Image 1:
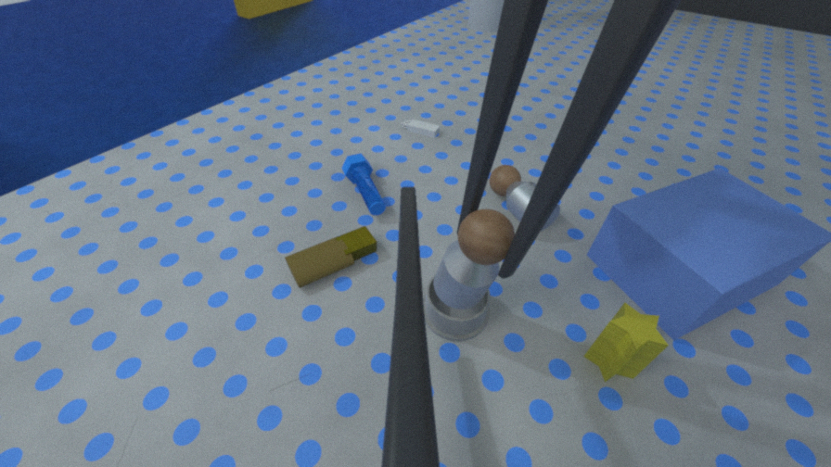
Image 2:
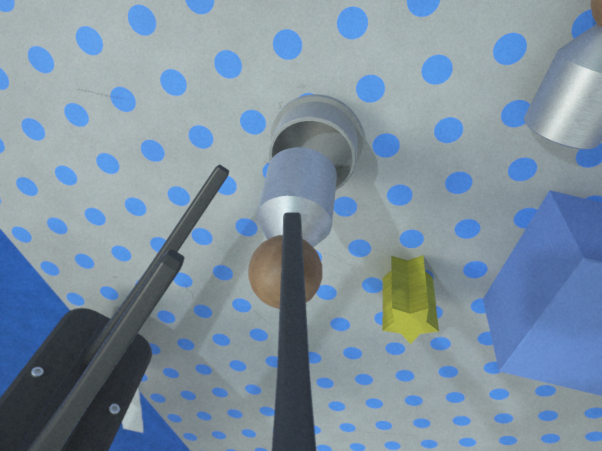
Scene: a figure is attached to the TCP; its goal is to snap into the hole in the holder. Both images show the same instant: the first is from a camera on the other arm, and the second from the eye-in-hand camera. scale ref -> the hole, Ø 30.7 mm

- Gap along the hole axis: 8.9 mm
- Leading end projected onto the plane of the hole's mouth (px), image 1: (456, 296)
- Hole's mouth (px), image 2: (311, 158)
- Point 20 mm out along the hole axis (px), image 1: (462, 268)
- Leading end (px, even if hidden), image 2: (302, 173)
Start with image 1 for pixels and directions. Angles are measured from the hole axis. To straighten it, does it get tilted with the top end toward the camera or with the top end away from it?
Top away
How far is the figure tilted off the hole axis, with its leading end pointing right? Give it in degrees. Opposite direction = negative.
-10
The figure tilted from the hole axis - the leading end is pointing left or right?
Left
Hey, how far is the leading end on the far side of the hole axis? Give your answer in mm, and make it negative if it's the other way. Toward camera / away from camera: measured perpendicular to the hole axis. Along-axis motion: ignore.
-2.7
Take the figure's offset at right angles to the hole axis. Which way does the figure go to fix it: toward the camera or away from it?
Away from the camera, 2.7 mm.
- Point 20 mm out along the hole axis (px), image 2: (304, 186)
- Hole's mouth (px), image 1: (458, 292)
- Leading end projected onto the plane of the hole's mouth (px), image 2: (305, 161)
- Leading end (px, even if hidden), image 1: (458, 286)
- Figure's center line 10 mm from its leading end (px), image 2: (299, 192)
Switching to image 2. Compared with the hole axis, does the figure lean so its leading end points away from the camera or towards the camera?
Towards
